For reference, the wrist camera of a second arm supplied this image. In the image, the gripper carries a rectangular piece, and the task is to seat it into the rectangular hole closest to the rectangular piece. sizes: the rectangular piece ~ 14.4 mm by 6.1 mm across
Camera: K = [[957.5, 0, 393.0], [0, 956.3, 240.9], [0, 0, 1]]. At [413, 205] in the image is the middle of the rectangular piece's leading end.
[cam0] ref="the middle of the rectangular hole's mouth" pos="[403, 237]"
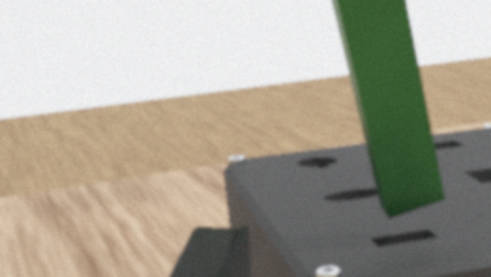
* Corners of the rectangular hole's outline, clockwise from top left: [369, 238], [428, 229], [438, 237], [378, 247]

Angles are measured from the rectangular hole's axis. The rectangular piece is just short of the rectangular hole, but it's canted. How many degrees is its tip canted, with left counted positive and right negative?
-8.3°

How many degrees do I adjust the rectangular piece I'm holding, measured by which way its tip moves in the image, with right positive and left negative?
-8.3°

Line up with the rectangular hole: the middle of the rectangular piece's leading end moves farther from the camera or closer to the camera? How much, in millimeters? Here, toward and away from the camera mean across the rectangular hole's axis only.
2.3 mm farther

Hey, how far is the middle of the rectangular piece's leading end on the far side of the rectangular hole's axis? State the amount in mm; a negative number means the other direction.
-2.3

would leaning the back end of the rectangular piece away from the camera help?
yes

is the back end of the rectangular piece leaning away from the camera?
no
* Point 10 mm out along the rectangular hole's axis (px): [401, 198]
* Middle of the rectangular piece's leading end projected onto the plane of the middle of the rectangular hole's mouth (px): [414, 240]

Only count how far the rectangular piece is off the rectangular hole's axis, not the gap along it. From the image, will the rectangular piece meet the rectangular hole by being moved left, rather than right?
Yes

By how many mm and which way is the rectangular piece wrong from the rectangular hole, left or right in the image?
2.6 mm right
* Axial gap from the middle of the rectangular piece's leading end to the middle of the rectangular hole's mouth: 9.0 mm
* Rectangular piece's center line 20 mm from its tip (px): [397, 131]

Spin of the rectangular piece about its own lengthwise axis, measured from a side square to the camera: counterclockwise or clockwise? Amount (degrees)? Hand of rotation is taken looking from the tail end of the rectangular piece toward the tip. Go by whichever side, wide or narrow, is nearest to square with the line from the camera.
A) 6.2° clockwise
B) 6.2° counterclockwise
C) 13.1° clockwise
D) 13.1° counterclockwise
D
